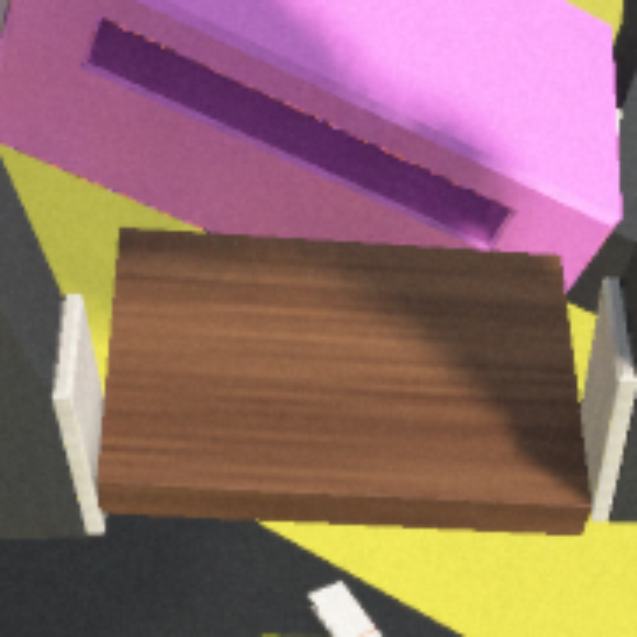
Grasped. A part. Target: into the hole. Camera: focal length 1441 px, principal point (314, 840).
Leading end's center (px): (340, 257)
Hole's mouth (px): (306, 141)
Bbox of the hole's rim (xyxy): [86, 21, 511, 247]
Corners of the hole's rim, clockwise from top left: (100, 21), (511, 213), (488, 247), (86, 65)
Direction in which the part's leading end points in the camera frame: [-0.01, -0.88, 0.48]
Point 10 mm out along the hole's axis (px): (299, 195)
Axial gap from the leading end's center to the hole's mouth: 11 mm
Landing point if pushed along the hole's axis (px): (346, 199)
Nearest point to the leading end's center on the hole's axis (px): (298, 200)
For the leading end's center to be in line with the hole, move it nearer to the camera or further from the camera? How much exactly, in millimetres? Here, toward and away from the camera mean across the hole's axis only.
Nearer, 7 mm
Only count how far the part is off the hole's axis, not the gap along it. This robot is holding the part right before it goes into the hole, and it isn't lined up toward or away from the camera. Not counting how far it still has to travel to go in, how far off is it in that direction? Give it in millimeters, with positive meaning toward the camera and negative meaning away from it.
-7 mm
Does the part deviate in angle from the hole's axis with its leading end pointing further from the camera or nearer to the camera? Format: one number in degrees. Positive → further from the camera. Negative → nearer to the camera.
-1
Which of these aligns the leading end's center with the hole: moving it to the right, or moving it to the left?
Left
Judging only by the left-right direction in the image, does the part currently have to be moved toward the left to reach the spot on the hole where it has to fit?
Yes
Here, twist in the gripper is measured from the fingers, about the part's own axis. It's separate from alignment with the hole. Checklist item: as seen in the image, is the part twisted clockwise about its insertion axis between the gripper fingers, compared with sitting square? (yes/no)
Yes
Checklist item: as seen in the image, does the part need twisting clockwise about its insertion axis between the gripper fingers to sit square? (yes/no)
No
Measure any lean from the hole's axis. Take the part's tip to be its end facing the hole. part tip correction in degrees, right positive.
5
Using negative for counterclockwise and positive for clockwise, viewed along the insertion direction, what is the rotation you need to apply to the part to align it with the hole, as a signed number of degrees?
+20°
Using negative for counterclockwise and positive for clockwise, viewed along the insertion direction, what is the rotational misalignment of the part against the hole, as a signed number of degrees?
-20°
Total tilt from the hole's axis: 5°
